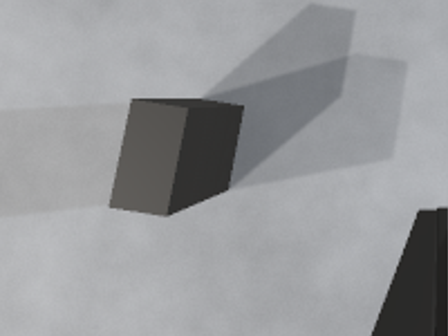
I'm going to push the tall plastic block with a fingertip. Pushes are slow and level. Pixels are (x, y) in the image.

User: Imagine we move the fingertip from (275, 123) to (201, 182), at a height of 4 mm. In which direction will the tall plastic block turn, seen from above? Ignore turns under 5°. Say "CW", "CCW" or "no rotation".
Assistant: CW
